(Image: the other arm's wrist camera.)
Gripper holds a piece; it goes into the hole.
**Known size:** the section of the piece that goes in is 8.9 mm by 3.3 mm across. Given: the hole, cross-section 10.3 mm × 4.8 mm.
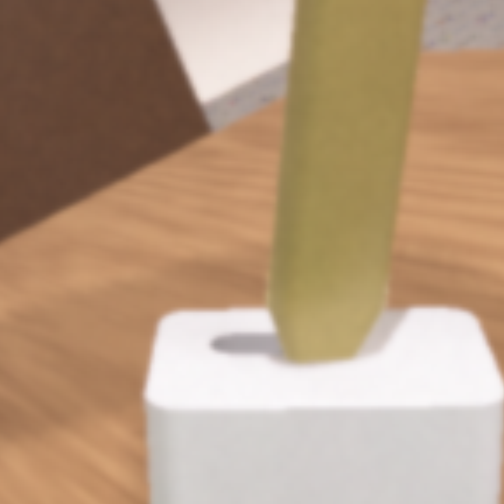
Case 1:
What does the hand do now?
Tilt the piece's rear end 5.8 deg to the left and 3.4 deg away from the viewer, pivoting on its leading end. Roll it 18.3 deg clockwise, as seen from its rear end. Move the piece 3 mm to the left and 4 mm away from the viewer. Then push it straight in.
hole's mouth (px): [278, 343]
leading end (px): [320, 356]
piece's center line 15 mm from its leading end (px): [343, 153]
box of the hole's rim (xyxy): [209, 331, 347, 355]
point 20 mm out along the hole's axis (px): [276, 70]
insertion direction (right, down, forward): [0.00, 0.92, 0.38]

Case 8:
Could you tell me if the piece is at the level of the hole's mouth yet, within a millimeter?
yes
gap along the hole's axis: 0 mm
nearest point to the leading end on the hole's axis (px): [278, 338]
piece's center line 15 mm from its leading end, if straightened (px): [321, 149]
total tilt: 6.7 deg
